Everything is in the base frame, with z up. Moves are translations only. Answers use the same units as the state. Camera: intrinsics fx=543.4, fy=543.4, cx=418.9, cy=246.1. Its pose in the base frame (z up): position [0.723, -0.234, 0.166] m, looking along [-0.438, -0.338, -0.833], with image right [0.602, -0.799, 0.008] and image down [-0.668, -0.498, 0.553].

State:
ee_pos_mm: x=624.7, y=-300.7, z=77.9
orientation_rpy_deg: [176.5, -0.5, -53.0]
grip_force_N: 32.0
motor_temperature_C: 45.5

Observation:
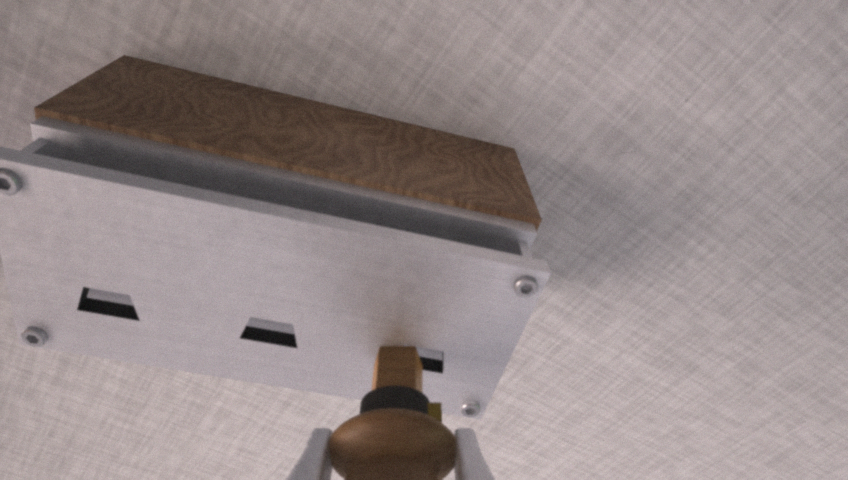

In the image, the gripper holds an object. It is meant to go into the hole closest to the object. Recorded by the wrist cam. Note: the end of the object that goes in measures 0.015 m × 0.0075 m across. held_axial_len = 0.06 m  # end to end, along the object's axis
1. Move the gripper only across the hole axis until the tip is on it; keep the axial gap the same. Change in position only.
x=2.5, y=-6.6, z=0.0
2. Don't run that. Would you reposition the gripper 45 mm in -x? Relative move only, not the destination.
x=-45.0, y=0.0, z=0.0
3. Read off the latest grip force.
32.0 N
